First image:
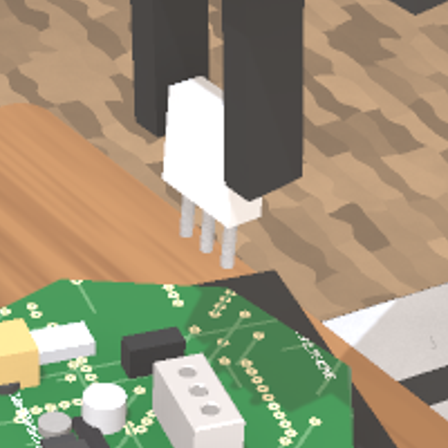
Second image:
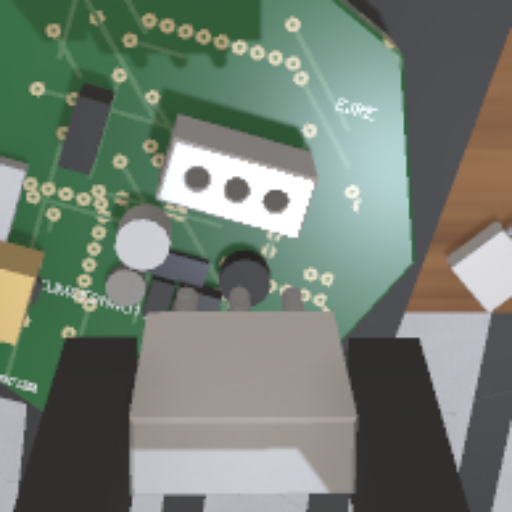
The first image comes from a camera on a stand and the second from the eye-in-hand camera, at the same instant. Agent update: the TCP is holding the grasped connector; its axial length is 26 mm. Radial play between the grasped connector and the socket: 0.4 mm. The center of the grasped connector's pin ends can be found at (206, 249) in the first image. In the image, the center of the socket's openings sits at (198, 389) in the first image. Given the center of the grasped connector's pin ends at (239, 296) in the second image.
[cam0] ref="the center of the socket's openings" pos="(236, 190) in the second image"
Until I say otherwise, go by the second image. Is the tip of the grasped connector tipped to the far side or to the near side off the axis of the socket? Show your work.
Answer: Tip at (239, 296)
20 mm back along its center line: (242, 412)
If it were straight, that would be at (242, 421)
The difference has a component of 8.6 px to the near side
At about 11.6 px/mm, that's 8.6 / 11.6 = 0.7 mm
Its tail end leans asin(0.7 / 20) = 2° that way, so its tip points to the far side
Final answer: Far side
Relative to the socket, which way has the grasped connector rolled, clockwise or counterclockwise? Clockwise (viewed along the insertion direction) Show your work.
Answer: Across its tip, its midline runs from (177, 296) to (301, 296)
Matched to the socket, that would run from (180, 279) to (298, 313)
So it's rolled about 17° counterclockwise
Final answer: Counterclockwise
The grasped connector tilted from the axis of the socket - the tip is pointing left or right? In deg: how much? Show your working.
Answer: Tip at (239, 296)
20 mm back along its center line: (242, 412)
If it were straight, that would be at (242, 421)
The difference has a component of 0.3 px left
At about 12.96 px/mm, that's 0.3 / 12.96 = 0.0 mm
Its tail end leans asin(0.0 / 20) = 0° that way
Final answer: 0°
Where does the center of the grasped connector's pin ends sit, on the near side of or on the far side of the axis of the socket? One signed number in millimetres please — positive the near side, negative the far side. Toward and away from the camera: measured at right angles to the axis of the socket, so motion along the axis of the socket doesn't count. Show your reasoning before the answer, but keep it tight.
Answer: The second image: tip at (239, 296), socket at (236, 190)
The first image: tip at (206, 249), socket at (198, 389)
Let g be the gap along the axis, d the offset away from the second image's camera, and s the offset to the right in the second image
s ≈ 0.0 mm
In the second image it looks 10.1 mm out along the axis: 0.37 g + 0.93 d = 10.1
In the first image it looks 21.5 mm out along the axis: 0.79 g - 0.4 d - 0.46 s = 21.5
Solving: g = 27.2 mm, d = 0.0 mm
Final answer: 0.0
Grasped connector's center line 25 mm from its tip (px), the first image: (218, 107)
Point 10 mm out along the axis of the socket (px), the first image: (201, 339)
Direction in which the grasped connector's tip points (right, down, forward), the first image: [-0.03, 0.82, 0.58]
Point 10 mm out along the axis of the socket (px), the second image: (237, 223)
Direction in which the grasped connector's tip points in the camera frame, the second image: [-0.01, -0.17, 0.99]
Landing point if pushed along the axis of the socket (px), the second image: (236, 190)
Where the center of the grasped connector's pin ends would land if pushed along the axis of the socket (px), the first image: (198, 389)
